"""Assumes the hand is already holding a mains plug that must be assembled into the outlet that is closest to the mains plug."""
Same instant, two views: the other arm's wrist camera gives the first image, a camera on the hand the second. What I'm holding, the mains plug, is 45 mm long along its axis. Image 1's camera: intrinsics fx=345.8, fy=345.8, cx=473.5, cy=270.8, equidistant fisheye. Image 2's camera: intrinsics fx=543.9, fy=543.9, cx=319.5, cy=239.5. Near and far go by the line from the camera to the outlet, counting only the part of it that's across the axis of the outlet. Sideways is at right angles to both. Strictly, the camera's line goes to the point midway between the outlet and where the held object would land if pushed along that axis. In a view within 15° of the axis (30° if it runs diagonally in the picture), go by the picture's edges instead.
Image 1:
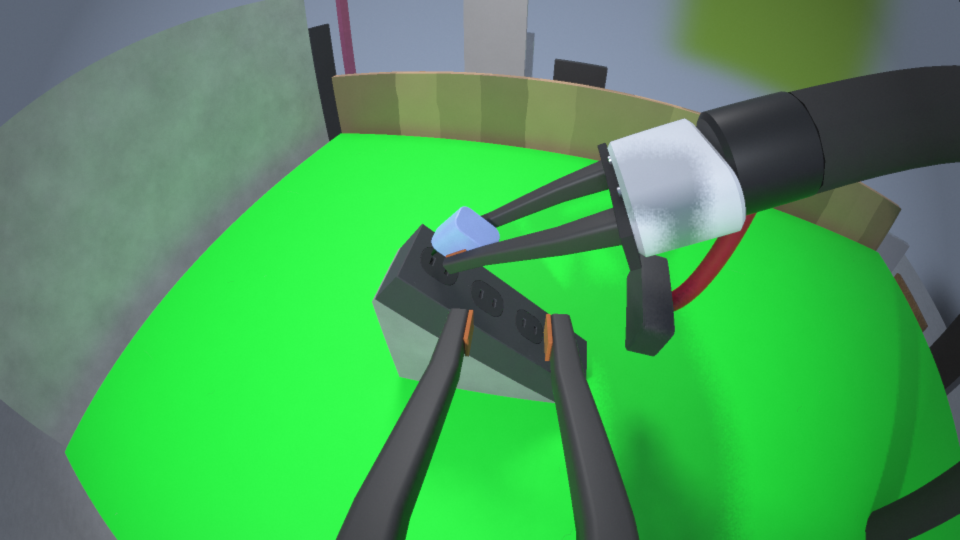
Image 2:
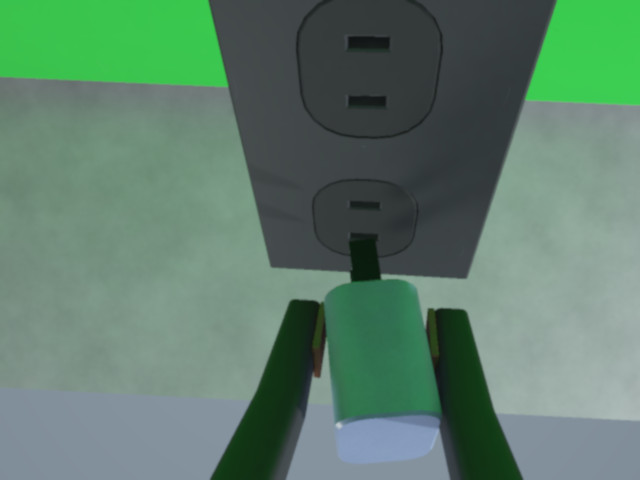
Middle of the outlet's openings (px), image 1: (439, 265)
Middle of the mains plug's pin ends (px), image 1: (440, 257)
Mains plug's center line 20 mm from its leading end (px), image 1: (456, 245)
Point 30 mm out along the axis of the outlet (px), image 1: (465, 243)
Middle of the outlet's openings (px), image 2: (364, 222)
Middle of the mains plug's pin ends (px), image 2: (361, 255)
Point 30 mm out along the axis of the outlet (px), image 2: (356, 333)
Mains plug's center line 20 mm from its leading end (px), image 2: (371, 329)
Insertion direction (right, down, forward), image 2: [0.10, -0.81, 0.57]
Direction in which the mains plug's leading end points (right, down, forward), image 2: [-0.07, -0.80, 0.59]
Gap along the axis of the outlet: 7 mm
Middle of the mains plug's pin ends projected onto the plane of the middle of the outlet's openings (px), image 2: (363, 232)
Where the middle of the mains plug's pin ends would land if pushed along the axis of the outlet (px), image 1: (434, 262)

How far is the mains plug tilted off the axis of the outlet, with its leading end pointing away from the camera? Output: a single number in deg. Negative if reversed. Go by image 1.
8.9

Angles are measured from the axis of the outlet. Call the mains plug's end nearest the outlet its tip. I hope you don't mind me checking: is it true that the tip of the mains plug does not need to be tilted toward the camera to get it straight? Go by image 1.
No

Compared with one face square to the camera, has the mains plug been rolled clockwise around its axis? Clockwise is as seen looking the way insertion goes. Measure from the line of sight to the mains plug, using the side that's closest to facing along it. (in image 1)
No

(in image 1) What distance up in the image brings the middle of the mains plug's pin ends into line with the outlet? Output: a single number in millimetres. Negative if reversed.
-4

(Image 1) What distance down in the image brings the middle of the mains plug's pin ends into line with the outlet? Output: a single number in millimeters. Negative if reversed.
4

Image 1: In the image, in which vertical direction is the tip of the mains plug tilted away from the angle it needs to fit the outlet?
Up

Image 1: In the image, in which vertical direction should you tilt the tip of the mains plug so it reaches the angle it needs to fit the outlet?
Down

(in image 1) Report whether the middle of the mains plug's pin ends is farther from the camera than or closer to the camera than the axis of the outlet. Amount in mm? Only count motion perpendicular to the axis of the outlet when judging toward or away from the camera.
1 mm closer

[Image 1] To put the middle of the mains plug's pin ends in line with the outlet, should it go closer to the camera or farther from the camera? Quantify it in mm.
1 mm farther
